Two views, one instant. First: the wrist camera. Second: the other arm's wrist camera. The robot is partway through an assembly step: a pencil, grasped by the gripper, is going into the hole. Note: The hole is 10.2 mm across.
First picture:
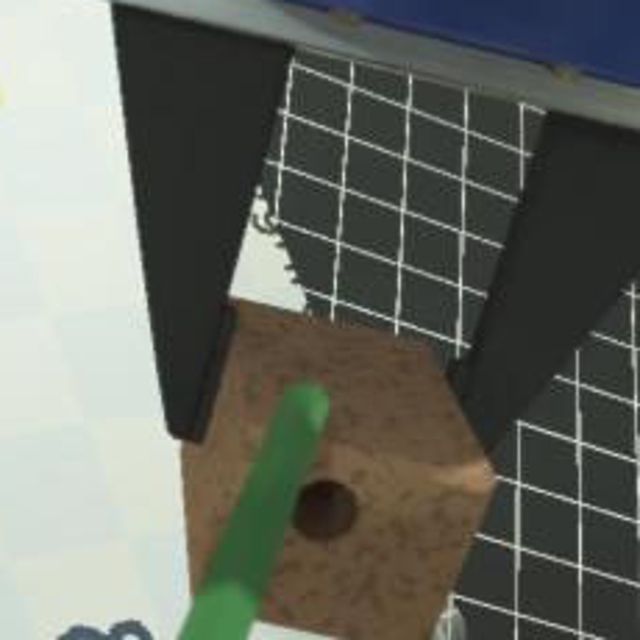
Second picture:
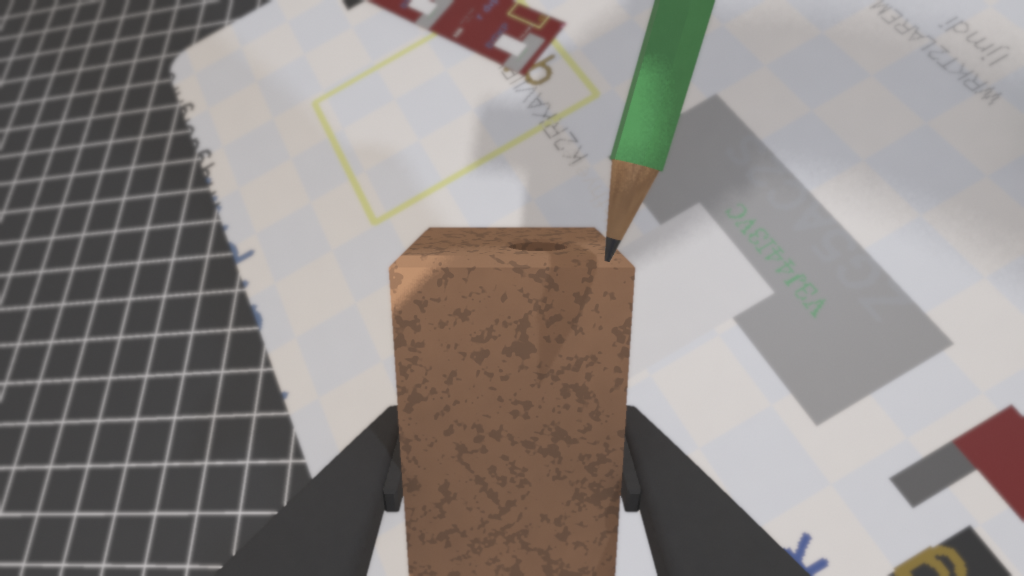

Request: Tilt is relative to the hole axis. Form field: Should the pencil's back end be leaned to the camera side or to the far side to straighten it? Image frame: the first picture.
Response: The back end should be leaned 6° to the far side.
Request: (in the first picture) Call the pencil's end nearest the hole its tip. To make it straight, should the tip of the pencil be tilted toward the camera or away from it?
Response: The tip should be tilted 6° toward the camera.
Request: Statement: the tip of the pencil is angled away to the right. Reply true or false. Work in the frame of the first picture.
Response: true
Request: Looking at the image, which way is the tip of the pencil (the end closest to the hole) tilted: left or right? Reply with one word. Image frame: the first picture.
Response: right
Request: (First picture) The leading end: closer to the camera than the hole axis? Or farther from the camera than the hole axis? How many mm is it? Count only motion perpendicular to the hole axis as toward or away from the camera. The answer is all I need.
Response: 22.3 mm closer
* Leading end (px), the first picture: (317, 373)
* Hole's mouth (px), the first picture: (323, 512)
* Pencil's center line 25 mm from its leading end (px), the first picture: (291, 440)
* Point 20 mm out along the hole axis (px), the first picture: (341, 579)
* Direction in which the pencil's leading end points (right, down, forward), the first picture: [0.28, -0.44, 0.85]
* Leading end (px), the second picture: (607, 261)
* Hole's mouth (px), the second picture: (538, 244)
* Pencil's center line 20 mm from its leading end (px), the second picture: (653, 104)
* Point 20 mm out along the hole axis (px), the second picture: (539, 122)
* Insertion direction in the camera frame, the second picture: [0.00, 0.96, 0.27]
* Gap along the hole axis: 1.8 mm
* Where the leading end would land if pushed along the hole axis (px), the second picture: (606, 274)
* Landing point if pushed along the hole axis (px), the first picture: (315, 369)
